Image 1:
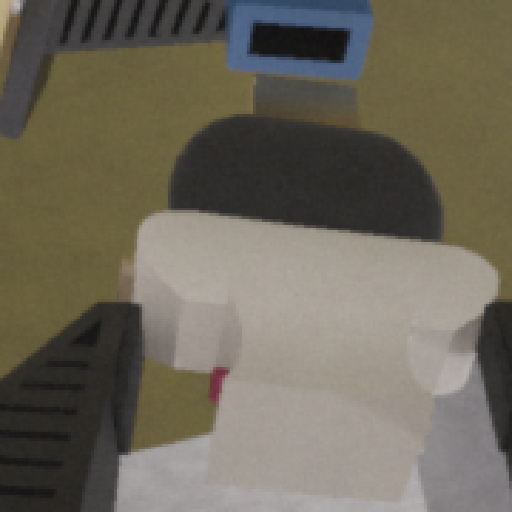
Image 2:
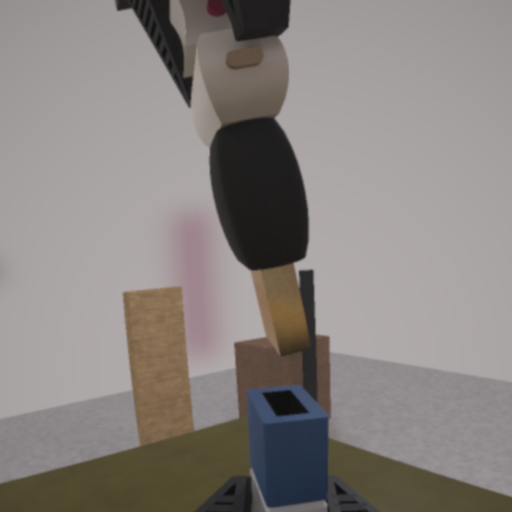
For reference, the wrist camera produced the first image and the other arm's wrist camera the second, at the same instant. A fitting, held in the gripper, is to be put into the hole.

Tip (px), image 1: (301, 97)
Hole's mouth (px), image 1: (299, 42)
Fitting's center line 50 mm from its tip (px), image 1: (310, 289)
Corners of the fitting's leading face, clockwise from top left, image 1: (256, 73), (352, 86), (345, 120), (251, 107)
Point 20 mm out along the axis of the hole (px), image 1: (308, 119)
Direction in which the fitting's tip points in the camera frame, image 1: [0.02, -0.39, 0.92]
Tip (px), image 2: (287, 342)
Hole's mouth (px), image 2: (284, 402)
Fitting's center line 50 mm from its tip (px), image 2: (233, 106)
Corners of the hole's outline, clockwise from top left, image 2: (261, 392), (290, 389), (309, 413), (276, 416)
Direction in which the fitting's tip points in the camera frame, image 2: [0.22, 0.91, 0.36]
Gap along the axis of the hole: 13.4 mm
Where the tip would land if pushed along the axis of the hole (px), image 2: (288, 402)
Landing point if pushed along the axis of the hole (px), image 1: (295, 46)
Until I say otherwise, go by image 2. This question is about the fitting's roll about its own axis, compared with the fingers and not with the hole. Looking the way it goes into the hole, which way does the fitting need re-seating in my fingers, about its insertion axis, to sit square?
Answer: Counterclockwise
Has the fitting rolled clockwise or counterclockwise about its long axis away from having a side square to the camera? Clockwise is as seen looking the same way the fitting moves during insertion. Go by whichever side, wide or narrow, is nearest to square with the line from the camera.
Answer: Counterclockwise
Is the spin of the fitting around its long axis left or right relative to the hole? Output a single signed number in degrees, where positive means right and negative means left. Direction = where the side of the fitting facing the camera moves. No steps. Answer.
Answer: -1.4
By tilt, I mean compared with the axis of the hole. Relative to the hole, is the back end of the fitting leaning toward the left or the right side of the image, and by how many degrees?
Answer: Toward the left side, 10.4 degrees
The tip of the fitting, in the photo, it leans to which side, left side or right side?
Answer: right
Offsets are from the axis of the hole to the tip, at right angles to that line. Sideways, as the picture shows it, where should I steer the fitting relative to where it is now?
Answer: Further left
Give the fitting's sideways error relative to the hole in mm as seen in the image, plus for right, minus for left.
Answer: +1.0 mm
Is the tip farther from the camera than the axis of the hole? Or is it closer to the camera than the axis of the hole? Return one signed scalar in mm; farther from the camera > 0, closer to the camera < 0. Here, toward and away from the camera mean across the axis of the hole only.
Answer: -0.2
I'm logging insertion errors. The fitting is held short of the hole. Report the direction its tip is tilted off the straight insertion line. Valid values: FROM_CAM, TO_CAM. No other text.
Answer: FROM_CAM
